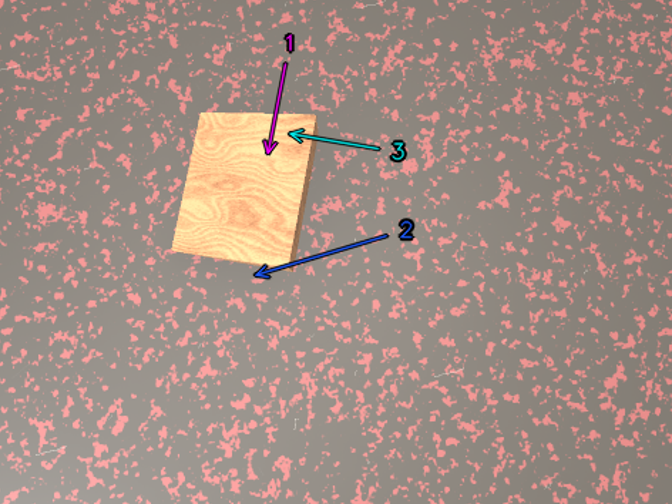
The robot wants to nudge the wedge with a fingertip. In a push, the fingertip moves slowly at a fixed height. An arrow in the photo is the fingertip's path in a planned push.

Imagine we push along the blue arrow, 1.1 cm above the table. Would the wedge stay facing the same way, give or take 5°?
No.
